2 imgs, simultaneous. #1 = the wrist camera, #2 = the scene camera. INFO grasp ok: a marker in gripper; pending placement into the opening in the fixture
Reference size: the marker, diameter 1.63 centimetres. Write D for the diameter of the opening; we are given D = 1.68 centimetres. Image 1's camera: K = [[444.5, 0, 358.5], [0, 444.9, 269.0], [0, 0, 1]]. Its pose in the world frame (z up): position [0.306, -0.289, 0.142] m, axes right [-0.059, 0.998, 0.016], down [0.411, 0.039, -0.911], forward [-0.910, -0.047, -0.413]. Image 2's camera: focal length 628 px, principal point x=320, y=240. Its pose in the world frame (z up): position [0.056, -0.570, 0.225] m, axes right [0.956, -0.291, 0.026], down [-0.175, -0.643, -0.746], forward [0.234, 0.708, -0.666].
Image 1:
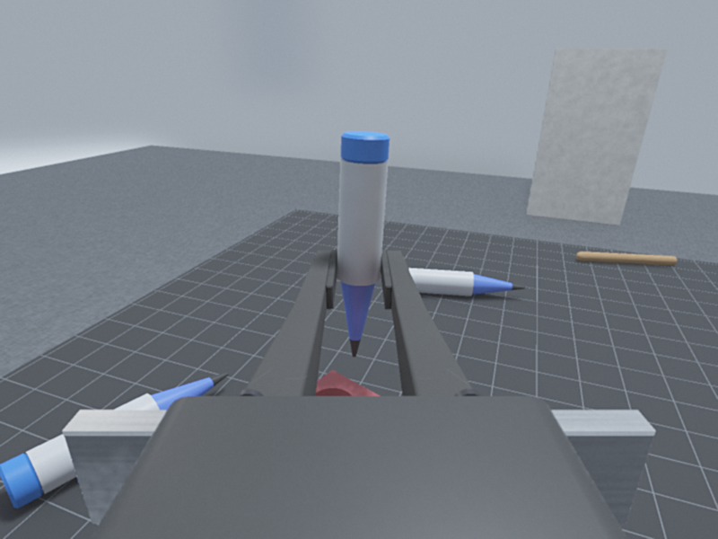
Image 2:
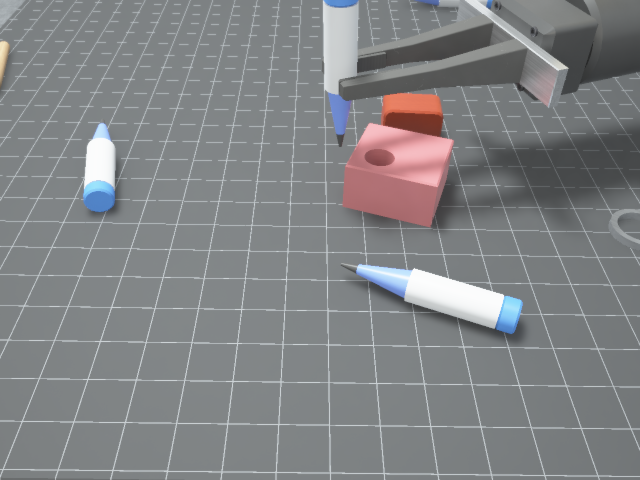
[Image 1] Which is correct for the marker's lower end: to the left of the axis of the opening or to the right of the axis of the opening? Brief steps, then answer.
Leading end at x=354, y=356, opening at x=332, y=402
Gap along the axis ≈ 6.4 mm
Pushed straight in, it lands at x=354, y=368
Its miss has a component of 21.9 px to the right
Scale that way ≈ 2.55 px/mm
Offset = 21.9 / 2.55 = 8.6 mm
Answer: Right
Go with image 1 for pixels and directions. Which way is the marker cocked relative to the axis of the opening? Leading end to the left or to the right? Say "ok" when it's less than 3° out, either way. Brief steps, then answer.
Leading end at x=354, y=356
50 mm back along its center line: x=360, y=239
If it were straight, that would be at x=355, y=241
The difference has a component of 4.5 px to the right
At about 2.75 px/mm, that's 4.5 / 2.75 = 1.6 mm
Its tail end leans asin(1.6 / 50) = 2° that way, so its leading end points to the left
Answer: ok
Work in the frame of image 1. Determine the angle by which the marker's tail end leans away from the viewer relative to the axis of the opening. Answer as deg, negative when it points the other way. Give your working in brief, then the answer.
If it were straight, the marker would be seen about 55° from end-on
It's seen about 57° from end-on
Its tail end leans 57 - 55 = 2° away from the viewer, so its leading end points toward the viewer
Answer: 2
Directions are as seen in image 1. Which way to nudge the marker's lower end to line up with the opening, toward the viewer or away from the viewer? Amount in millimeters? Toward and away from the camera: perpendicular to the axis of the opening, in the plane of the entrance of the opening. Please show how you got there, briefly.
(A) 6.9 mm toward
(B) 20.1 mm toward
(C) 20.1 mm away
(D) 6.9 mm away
Image 1: leading end at x=354, y=356, opening at x=332, y=402
Image 2: leading end at x=340, y=146, opening at x=379, y=157
Let g be the gap along the axis, d the offset away from image 1's camera, and s the offset to the right in image 1
s ≈ 8.6 mm
In image 1 it looks 17.9 mm out along the axis: 0.75 g + 0.66 d - 0.02 s = 17.9
In image 2 it looks 3.9 mm out along the axis: 0.83 g - 0.28 d + 0.49 s = 3.9
Solving: g = 6.4 mm, d = 20.1 mm
Answer: B
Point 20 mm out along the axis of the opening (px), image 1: x=331, y=358
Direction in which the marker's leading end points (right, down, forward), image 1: [-0.05, 0.92, 0.38]
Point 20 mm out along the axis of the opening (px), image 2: x=382, y=126
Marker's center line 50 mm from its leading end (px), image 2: x=340, y=59
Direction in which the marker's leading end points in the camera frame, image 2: [0.02, 0.76, 0.65]
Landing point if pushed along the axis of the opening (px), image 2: x=339, y=156
